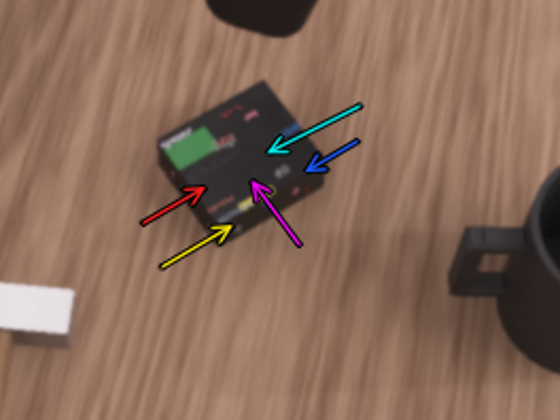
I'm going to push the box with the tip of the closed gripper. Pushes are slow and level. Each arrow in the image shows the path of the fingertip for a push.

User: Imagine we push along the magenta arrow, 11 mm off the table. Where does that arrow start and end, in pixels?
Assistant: From [299, 244] to [253, 182]

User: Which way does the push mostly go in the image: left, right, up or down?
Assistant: up

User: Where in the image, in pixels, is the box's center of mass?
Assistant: [241, 163]

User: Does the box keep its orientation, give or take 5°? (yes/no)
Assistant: yes
